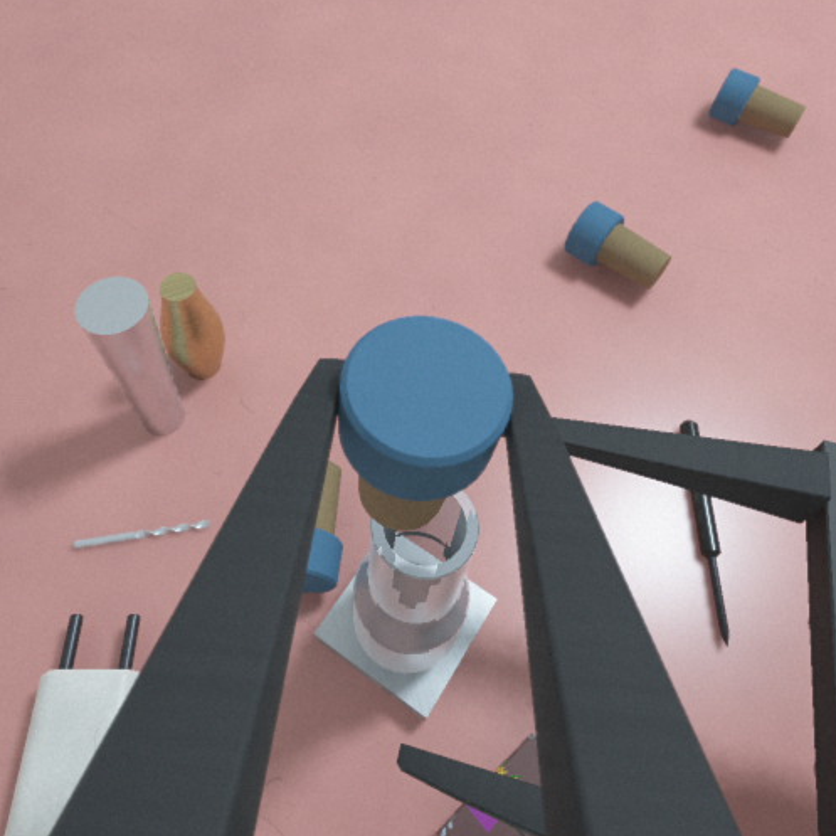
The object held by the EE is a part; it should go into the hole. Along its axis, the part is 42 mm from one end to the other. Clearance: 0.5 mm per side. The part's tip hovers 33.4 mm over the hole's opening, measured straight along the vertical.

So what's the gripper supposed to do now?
Swing the part's rear end 3 degrees left, pivoting on its tip. Move the part 6.2 mm right and 6.0 mm to the far side. Then guide it straight in.
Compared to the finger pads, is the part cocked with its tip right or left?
left
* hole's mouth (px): (424,524)
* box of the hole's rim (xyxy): [383, 484, 466, 565]
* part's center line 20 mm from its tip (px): (412,445)
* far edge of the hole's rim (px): (430,485)
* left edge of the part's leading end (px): (359,480)
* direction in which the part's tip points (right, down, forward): [-0.08, 0.55, 0.83]
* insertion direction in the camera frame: [-0.03, 0.55, 0.83]
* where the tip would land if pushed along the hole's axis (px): (395,543)
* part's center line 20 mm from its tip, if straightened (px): (406,445)
